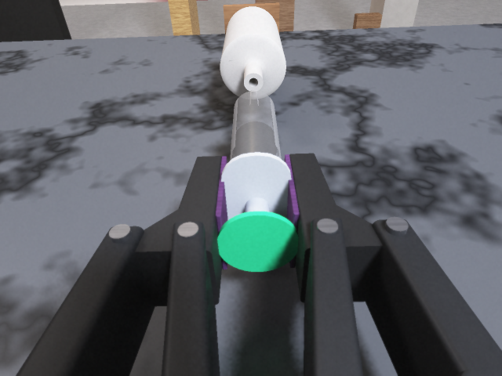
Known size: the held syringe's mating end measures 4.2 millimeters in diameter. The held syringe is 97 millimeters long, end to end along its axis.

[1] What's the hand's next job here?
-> It's lined up and straight, so push it straight in.
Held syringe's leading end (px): [253, 92]
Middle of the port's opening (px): [253, 82]
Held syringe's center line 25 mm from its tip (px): [254, 116]
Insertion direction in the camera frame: [0.00, -0.62, 0.79]
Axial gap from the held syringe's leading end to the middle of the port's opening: 13 mm
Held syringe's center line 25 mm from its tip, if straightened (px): [254, 116]
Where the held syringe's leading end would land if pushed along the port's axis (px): [253, 82]
